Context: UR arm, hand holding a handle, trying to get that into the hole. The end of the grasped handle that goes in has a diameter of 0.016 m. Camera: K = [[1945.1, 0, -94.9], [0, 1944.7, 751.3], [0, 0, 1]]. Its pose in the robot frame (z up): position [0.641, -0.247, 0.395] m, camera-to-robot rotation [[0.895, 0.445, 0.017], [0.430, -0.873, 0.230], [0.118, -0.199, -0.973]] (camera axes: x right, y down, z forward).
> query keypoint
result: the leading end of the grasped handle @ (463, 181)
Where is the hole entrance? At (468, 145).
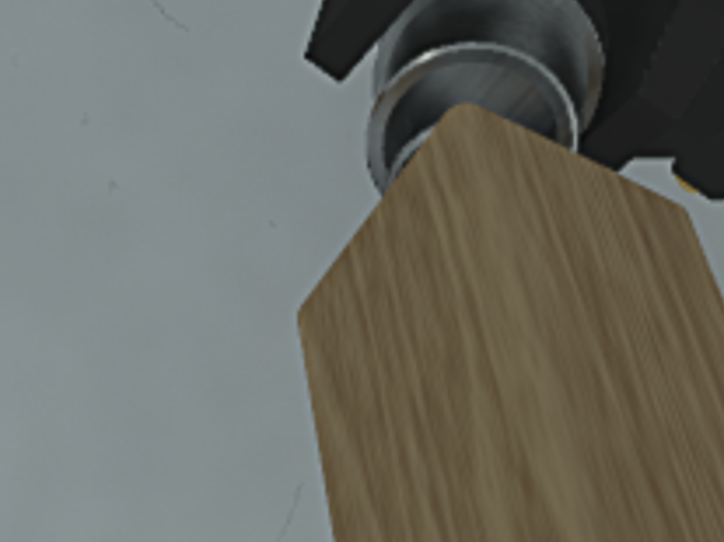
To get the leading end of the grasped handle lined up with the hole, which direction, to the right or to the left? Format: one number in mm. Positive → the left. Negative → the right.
0.3
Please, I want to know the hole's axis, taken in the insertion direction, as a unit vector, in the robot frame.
[0.00, 0.86, -0.51]
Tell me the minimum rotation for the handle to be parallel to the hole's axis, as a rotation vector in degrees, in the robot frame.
[0, -9, -15]
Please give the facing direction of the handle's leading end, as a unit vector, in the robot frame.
[-0.29, 0.82, -0.49]
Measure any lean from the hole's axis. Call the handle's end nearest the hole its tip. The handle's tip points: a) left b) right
a
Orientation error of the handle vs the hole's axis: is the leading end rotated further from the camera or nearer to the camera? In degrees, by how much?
5° nearer
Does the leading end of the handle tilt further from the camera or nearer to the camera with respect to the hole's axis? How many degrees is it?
5° nearer
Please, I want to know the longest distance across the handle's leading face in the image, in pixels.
156
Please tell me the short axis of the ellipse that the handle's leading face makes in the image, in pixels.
121
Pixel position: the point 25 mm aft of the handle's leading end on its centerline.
(505, 334)
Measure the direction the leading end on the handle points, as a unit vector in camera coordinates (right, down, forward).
[0.03, -0.75, 0.66]
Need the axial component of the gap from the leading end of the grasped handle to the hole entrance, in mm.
7.9
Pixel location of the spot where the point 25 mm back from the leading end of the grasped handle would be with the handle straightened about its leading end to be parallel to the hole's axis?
(431, 306)
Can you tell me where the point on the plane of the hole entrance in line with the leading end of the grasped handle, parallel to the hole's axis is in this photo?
(471, 147)
